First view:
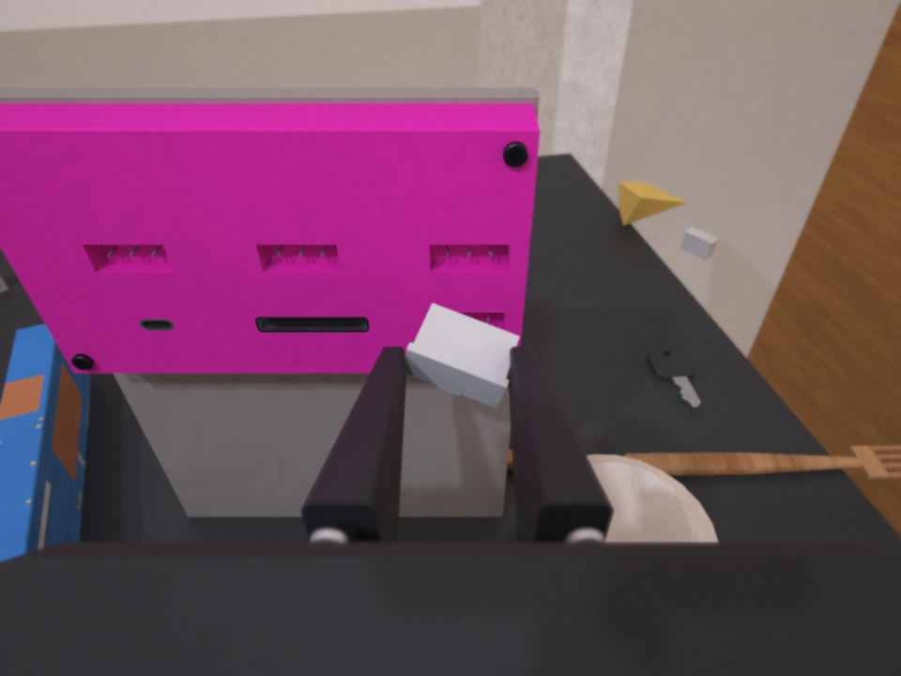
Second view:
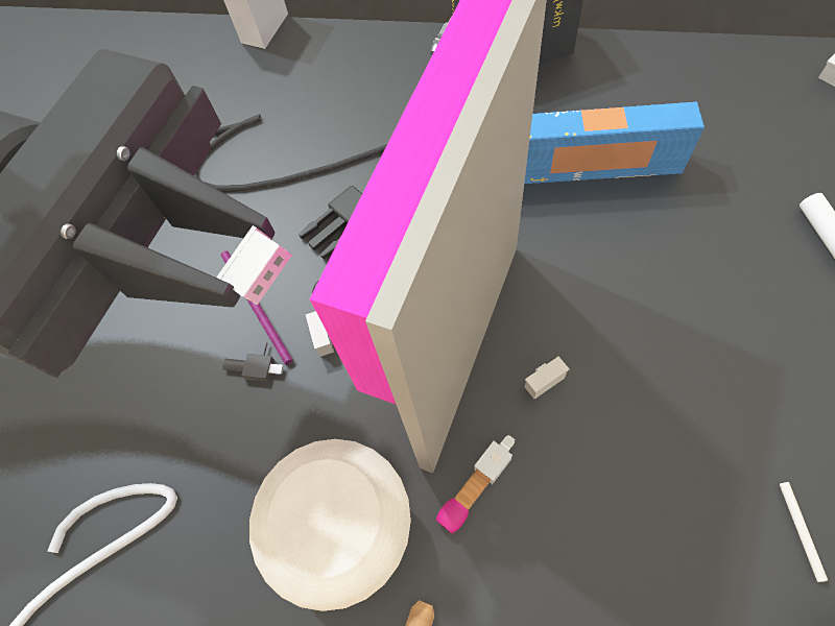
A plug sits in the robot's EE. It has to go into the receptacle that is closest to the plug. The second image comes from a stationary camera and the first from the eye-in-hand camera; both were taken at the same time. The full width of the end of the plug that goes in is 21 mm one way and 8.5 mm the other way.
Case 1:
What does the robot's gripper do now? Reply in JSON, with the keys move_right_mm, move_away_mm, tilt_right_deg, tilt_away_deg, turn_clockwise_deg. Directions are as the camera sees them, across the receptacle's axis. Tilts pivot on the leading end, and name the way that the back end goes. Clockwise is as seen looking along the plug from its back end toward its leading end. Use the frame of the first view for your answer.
{"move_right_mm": -0.2, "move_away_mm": 1.9, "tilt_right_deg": 18, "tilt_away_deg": -9, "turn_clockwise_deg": -13}

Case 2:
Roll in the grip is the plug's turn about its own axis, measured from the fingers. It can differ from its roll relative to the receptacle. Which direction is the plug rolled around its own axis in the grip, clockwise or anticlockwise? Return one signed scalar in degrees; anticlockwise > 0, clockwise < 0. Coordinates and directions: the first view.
-12

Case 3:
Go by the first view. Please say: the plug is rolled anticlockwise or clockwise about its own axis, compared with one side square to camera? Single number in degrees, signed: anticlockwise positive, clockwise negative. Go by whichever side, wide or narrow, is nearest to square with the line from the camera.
1
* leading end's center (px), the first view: [472, 329]
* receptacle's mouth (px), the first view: [469, 258]
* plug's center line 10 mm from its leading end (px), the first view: [459, 362]
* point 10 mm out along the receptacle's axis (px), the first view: [470, 280]
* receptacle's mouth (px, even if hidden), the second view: [355, 305]
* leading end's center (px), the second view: [268, 275]
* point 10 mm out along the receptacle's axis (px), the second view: [328, 296]
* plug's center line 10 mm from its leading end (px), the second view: [250, 263]
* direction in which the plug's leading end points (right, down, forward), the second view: [0.74, 0.46, -0.48]
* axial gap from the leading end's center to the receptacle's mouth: 32 mm
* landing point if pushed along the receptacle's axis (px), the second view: [354, 303]
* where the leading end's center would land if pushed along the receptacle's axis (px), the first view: [469, 253]
